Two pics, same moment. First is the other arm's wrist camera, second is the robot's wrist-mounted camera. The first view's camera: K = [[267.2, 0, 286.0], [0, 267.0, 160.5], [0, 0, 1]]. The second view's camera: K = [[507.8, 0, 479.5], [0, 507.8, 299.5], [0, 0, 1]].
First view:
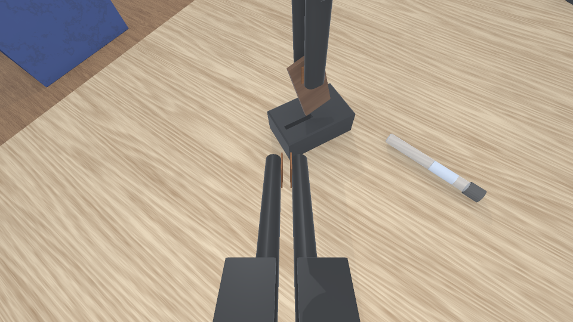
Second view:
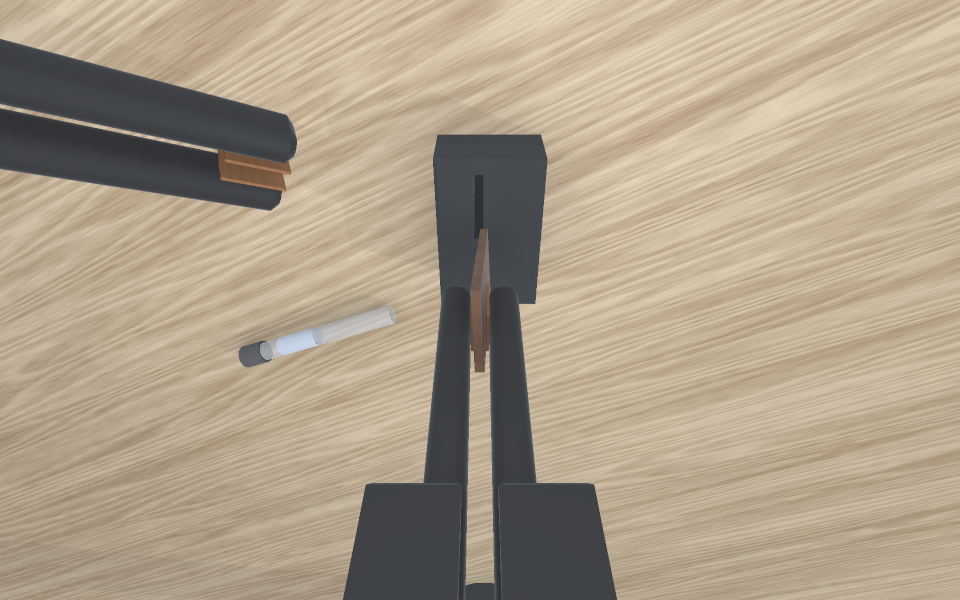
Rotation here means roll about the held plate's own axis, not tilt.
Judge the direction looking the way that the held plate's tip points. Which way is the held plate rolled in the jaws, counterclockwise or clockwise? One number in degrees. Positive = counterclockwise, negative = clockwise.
2.8

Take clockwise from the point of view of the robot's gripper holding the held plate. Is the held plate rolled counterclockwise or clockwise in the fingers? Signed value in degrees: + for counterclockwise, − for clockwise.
2.8
